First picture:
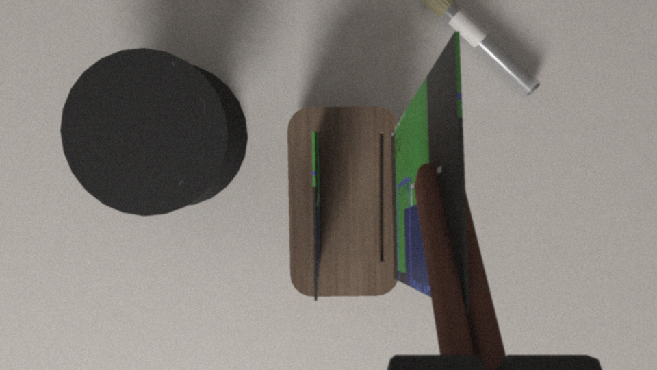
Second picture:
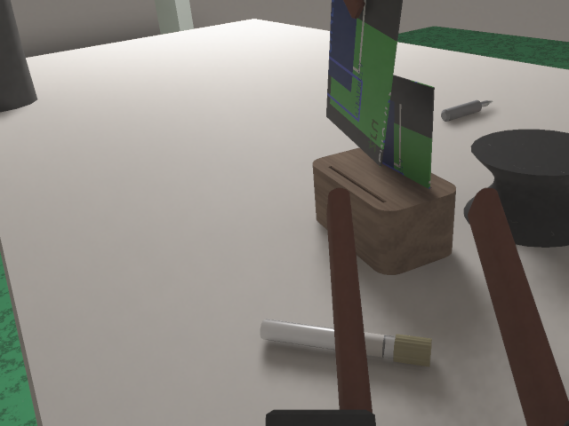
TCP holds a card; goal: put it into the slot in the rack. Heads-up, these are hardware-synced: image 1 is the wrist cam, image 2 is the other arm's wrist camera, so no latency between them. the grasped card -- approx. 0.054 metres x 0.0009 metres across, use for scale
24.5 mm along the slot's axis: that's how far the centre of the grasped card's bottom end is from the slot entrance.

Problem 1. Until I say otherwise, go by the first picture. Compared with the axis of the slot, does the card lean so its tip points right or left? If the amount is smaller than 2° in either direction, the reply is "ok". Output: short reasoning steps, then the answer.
Tip at (393, 204)
50 mm back along its center line: (421, 189)
If it were straight, that would be at (420, 229)
The difference has a component of 1.5 px right
At about 3.77 px/mm, that's 1.5 / 3.77 = 0.4 mm
Its tail end leans asin(0.4 / 50) = 0° that way
Answer: ok
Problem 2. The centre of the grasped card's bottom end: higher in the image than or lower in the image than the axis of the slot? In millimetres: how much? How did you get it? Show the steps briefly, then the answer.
Tip at (393, 204), slot at (382, 197)
Gap along the axis ≈ 24.5 mm
Pushed straight in, it lands at (385, 197)
Its miss has a component of 0.3 px up in the image
Scale that way ≈ 2.34 px/mm
Offset = 0.3 / 2.34 = 0.1 mm
Answer: 0.1 mm higher
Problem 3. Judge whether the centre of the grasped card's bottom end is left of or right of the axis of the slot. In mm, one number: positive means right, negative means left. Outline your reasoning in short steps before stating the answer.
Tip at (393, 204), slot at (382, 197)
Gap along the axis ≈ 24.5 mm
Pushed straight in, it lands at (385, 197)
Its miss has a component of 3.1 px right
Scale that way ≈ 2.35 px/mm
Offset = 3.1 / 2.35 = 1.3 mm
Answer: 1.3
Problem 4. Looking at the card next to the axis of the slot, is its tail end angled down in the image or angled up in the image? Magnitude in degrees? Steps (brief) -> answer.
Tip at (393, 204)
50 mm back along its center line: (421, 189)
If it were straight, that would be at (420, 229)
The difference has a component of 39.2 px up in the image
At about 3.74 px/mm, that's 39.2 / 3.74 = 10.5 mm
Its tail end leans asin(10.5 / 50) = 12° that way, so its tip points down in the image
Answer: 12° up
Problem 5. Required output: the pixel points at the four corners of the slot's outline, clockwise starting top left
(380, 135), (383, 135), (383, 258), (380, 258)
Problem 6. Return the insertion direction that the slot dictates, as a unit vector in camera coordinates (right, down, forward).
[0.00, -0.09, 1.00]
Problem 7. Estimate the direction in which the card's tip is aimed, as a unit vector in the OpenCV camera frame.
[-0.01, 0.12, 0.99]
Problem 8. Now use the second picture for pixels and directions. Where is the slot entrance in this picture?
(355, 182)
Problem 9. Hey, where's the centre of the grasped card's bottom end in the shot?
(351, 140)
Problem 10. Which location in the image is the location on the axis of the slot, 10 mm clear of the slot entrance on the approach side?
(354, 165)
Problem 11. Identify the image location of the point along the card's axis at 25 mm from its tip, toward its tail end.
(355, 95)
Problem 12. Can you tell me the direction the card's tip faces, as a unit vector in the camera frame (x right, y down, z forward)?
[0.01, 0.78, 0.63]
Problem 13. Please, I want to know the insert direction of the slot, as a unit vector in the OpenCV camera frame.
[0.09, 0.88, 0.46]
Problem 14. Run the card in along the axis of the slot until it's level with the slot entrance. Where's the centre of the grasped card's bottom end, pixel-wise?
(353, 183)
